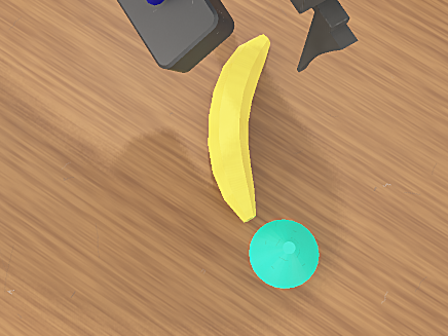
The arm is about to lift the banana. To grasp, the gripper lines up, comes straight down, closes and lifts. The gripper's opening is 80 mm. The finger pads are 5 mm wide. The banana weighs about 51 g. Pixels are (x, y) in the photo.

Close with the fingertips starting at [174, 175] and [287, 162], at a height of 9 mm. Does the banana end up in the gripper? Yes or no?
Yes
